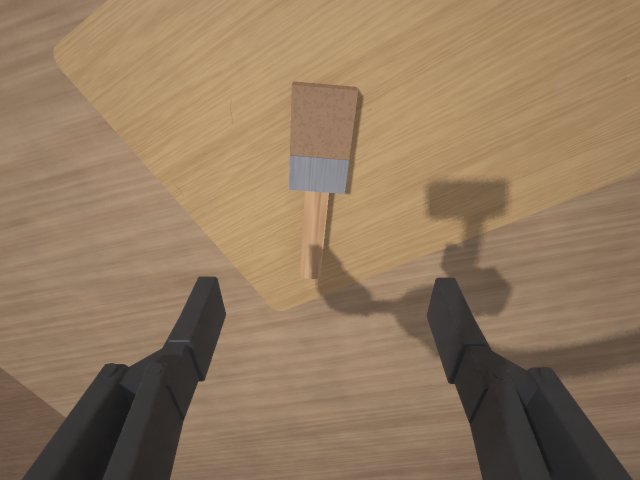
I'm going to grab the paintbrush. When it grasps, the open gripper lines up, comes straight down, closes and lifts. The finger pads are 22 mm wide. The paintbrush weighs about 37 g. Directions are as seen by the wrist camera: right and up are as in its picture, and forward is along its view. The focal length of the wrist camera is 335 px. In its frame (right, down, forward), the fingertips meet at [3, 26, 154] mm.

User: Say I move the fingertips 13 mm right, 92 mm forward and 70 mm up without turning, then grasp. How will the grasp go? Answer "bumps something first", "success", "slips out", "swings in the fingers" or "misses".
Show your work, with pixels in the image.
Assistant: Open fingertips: [276, 180] and [406, 180]
Their height above the table: 8 mm
Way in: clear.
The fingers overlap it by 5 mm from their tips.
Width at the pads: 41 mm
Once gripped, the pads press on it head-on.
Weight: about 37 g
Center of mass: [317, 181], 1 mm horizontally from the middle of where it's gripped
The pads can hold that.
Answer: success
